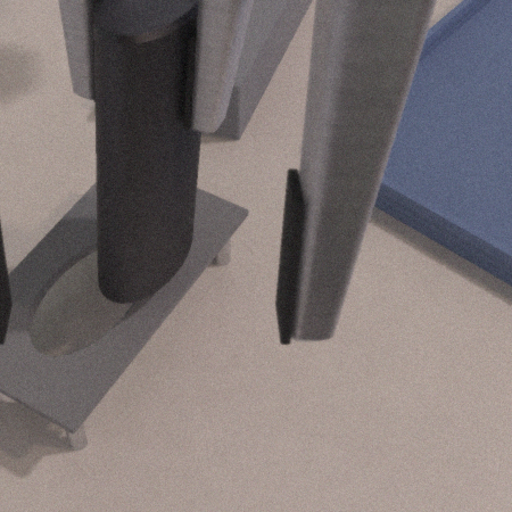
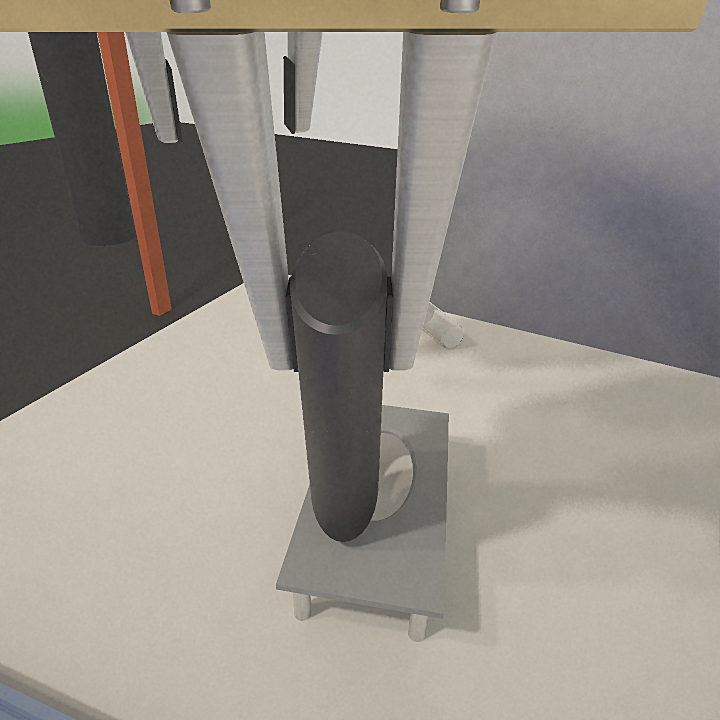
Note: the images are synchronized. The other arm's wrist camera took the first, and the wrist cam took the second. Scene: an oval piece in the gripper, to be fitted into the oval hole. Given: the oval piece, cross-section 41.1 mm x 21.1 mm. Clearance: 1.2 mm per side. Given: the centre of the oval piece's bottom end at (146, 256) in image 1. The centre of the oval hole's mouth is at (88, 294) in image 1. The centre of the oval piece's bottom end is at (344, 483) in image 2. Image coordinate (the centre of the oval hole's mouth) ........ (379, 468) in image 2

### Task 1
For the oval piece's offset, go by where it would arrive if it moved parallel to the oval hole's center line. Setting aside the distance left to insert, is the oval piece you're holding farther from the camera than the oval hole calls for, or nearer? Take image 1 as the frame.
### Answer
Farther
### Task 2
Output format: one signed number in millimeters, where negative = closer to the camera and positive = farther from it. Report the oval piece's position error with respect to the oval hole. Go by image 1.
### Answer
5.2
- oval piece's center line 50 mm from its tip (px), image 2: (341, 362)
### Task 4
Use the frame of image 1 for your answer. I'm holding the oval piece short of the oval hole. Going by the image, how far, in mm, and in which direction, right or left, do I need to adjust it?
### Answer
16.9 mm, left
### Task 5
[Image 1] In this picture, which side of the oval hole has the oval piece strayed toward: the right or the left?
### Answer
It has strayed toward the right.
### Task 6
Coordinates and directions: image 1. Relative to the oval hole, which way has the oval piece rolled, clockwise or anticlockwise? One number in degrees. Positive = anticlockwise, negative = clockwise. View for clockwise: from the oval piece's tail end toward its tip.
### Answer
+10
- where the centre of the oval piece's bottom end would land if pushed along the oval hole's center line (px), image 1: (148, 270)
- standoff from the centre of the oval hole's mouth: 6.2 mm
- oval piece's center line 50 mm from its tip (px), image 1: (152, 97)
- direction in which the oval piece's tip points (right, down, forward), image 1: [-0.05, 0.69, 0.73]
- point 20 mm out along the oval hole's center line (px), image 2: (382, 423)
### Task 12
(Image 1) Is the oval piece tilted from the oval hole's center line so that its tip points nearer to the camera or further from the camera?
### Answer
nearer
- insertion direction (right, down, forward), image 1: [0.05, 0.59, 0.80]
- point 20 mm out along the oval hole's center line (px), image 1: (79, 245)
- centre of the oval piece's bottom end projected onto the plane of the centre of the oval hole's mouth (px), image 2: (344, 497)
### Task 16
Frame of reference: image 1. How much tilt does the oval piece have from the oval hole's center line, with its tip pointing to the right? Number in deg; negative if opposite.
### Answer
-6
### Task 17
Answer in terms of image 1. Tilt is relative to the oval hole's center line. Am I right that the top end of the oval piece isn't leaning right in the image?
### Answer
No
